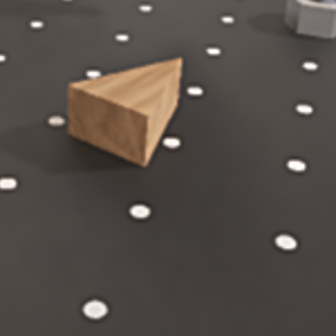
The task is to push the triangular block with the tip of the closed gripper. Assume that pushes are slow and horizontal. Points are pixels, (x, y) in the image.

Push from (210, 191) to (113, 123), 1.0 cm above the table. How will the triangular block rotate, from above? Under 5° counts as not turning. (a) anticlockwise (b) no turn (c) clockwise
c

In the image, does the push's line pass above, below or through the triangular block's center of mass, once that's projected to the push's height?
Below it

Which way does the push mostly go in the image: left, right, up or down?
left
